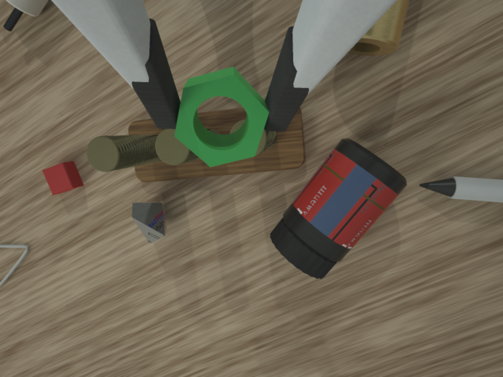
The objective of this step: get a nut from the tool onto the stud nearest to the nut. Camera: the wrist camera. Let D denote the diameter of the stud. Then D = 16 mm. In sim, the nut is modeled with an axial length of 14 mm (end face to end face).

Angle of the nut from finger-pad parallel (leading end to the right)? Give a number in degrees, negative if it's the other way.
1.1
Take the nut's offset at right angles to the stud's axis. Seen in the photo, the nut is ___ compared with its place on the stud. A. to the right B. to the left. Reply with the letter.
B
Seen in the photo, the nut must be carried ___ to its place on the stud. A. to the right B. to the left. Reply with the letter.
A
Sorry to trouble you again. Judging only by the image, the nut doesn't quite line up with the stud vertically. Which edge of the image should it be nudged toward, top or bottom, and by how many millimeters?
Bottom, 9.5 mm
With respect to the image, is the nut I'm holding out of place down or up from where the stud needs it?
up
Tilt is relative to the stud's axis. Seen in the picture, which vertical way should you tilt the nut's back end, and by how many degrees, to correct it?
Up, 20.0°
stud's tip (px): [247, 138]
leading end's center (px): [222, 111]
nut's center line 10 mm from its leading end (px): [221, 120]
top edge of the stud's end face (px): [247, 120]
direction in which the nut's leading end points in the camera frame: [-0.06, -0.52, 0.85]
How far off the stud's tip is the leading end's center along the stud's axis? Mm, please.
Unclear from nearly end-on: probably 8 to 21 mm. A look from the side would settle it.
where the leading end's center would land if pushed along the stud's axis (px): [233, 114]
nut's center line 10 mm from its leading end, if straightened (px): [214, 109]
